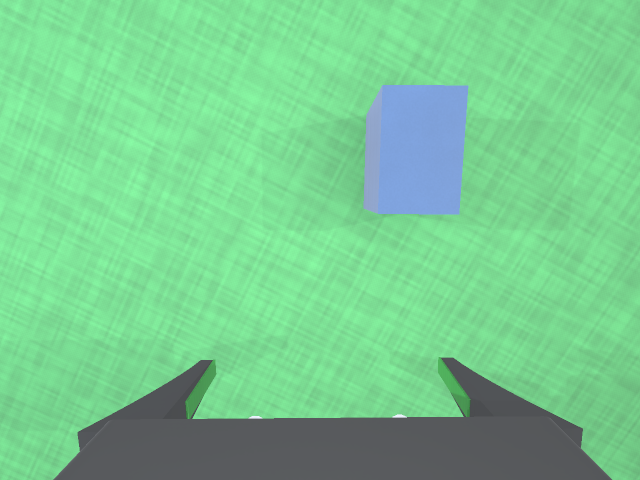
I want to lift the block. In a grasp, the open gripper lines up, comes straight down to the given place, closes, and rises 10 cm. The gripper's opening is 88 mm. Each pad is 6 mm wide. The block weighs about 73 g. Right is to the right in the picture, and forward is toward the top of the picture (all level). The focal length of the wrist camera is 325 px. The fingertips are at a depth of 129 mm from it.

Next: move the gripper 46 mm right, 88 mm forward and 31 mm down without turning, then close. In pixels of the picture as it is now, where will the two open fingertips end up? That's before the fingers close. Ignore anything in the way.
[331, 150] and [526, 146]

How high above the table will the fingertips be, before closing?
31 mm

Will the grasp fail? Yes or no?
No
